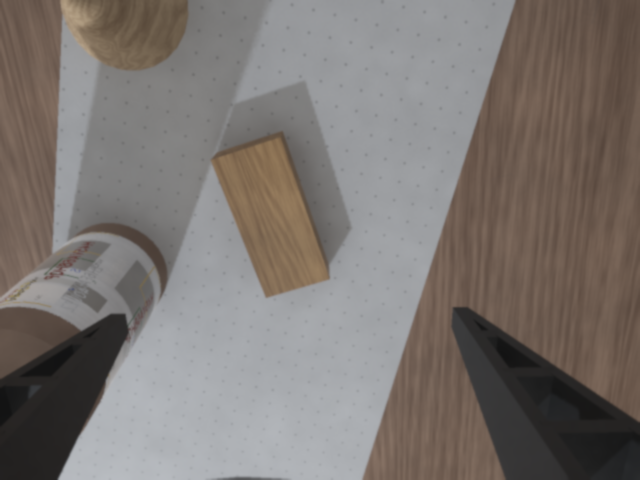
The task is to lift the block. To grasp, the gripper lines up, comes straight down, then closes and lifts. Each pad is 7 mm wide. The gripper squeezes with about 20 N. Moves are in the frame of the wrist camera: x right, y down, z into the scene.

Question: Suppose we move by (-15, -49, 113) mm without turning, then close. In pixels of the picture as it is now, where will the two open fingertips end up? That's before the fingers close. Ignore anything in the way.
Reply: (176, 194) and (368, 191)

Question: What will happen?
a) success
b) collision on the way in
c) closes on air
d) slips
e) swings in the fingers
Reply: a

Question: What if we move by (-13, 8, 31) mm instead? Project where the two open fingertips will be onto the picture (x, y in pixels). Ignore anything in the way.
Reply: (123, 331) and (395, 326)

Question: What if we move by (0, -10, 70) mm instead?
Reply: (185, 276) and (412, 272)
